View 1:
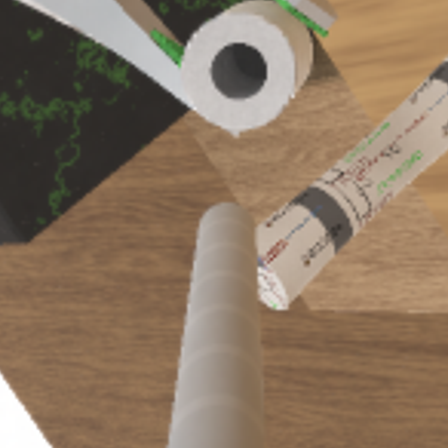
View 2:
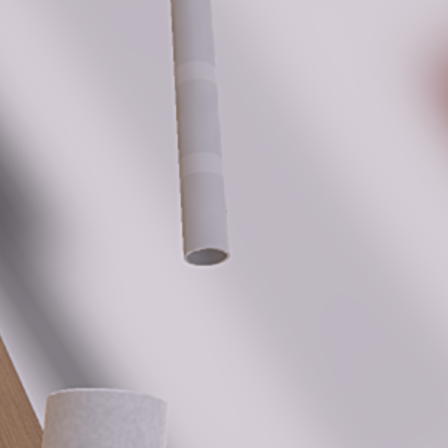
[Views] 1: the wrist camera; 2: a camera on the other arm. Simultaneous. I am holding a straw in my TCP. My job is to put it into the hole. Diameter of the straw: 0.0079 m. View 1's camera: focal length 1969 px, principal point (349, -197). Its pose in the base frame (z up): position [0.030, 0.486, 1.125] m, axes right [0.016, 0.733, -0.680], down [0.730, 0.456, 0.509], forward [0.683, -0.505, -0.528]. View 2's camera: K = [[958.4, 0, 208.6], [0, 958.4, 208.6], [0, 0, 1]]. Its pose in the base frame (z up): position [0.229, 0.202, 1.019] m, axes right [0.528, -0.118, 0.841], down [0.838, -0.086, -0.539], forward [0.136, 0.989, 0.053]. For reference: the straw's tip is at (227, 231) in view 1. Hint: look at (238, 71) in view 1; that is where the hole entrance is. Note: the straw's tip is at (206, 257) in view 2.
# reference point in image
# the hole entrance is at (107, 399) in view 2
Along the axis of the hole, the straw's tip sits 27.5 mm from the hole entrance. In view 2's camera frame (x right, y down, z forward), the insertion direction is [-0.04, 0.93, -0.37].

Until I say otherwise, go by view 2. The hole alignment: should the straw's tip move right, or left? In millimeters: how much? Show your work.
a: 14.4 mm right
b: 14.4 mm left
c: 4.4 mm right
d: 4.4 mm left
Tip at (206, 257), hole at (107, 399)
Gap along the axis ≈ 27.5 mm
Pushed straight in, it lands at (200, 419)
Its miss has a component of 93.2 px right
Scale that way ≈ 6.49 px/mm
Offset = 93.2 / 6.49 = 14.4 mm
Answer: b
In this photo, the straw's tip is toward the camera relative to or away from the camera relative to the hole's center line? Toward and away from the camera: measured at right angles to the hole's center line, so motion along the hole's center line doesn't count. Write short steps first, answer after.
Tip at (206, 257), hole at (107, 399)
Gap along the axis ≈ 27.5 mm
Pushed straight in, it lands at (200, 419)
Its miss has a component of 14.7 px away from the camera
Scale that way ≈ 1.15 px/mm
Offset = 14.7 / 1.15 = 12.8 mm
Answer: Away
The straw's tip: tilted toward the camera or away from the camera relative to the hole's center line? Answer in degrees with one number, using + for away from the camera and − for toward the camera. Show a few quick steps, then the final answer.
Tip at (206, 257)
50 mm back along its center line: (191, 20)
If it were straight, that would be at (216, 9)
The difference has a component of 10.7 px away from the camera
At about 2.92 px/mm, that's 10.7 / 2.92 = 3.7 mm
Its back end leans asin(3.7 / 50) = 4° that way, so its tip points toward the camera
Answer: -4
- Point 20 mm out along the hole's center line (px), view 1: (222, 85)
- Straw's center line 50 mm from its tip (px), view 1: (224, 300)
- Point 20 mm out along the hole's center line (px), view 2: (117, 271)
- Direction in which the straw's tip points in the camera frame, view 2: [0.06, 0.90, -0.44]
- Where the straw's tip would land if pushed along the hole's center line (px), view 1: (249, 198)
